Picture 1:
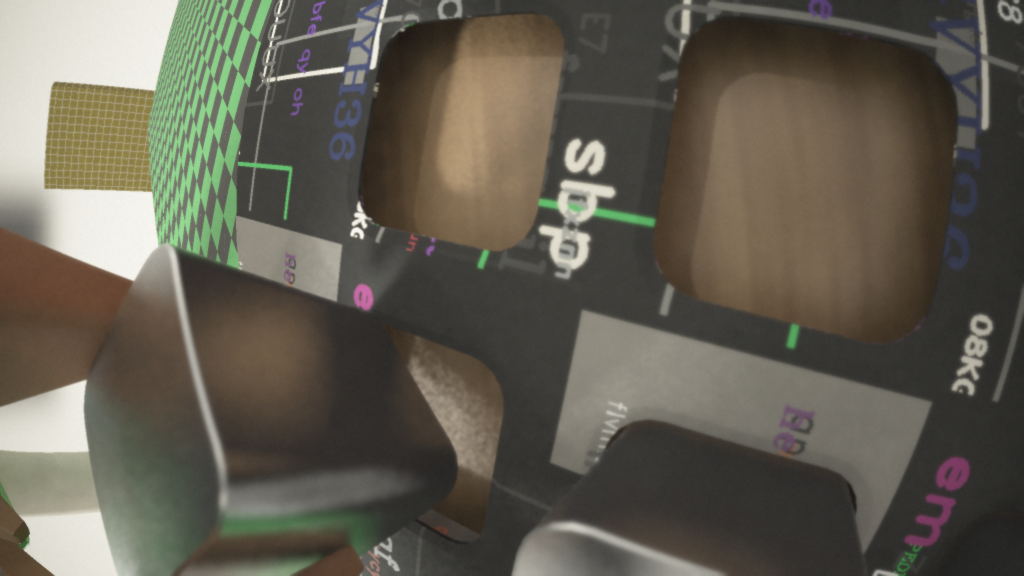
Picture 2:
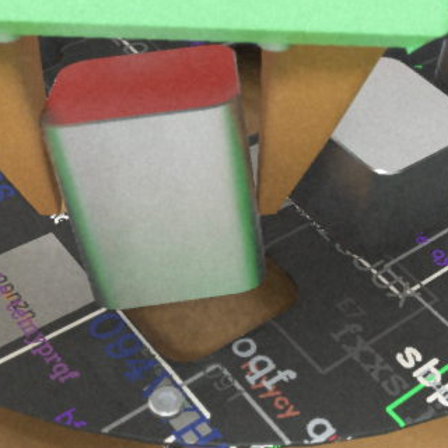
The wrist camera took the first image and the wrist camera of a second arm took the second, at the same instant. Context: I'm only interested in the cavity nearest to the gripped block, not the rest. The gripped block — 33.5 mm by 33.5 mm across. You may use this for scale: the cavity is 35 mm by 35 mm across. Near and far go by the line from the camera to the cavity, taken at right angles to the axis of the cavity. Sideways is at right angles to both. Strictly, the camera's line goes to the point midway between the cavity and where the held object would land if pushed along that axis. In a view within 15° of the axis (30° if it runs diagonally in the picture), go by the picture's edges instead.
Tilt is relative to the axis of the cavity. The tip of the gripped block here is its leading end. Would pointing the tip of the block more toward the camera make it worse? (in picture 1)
No
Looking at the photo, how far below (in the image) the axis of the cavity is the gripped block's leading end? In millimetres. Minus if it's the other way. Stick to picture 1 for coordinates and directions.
-3
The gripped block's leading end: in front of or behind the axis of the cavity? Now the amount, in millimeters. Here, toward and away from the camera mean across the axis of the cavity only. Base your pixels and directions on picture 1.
behind, 3 mm
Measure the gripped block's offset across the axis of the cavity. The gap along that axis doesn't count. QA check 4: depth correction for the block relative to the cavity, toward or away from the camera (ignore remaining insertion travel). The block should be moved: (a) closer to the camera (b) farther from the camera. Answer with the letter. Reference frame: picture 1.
a
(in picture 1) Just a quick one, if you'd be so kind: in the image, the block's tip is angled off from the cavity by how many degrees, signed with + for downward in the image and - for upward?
+14°
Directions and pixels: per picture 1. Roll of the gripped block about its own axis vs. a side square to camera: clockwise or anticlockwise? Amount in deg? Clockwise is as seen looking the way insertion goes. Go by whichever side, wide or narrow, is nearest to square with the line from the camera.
anticlockwise, 31°
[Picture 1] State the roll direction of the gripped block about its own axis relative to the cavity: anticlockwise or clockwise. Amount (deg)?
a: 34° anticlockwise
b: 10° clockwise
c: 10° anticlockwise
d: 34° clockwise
d
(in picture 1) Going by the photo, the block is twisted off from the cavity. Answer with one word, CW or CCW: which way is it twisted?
CW
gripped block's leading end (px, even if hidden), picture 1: [346, 441]
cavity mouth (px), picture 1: [402, 434]
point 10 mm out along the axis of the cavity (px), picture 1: [359, 453]
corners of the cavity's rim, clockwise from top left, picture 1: [340, 308], [507, 371], [475, 559], [334, 473]
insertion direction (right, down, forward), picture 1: [0.49, -0.07, 0.87]
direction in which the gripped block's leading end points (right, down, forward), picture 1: [0.39, 0.25, 0.88]
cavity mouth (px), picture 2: [198, 277]
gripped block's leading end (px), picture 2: [182, 256]
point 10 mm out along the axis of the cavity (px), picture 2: [198, 245]
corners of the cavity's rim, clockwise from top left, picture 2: [83, 261], [216, 199], [311, 293], [176, 370]
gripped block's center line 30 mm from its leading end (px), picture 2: [151, 117]
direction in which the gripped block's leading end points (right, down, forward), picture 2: [0.08, 0.80, 0.60]
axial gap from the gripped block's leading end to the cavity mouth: 9 mm
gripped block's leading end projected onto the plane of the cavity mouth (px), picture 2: [182, 285]
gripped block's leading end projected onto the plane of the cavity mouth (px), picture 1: [385, 425]
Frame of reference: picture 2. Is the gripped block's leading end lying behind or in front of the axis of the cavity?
in front
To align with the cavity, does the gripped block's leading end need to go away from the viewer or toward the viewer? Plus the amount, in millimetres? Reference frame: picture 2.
away, 2 mm
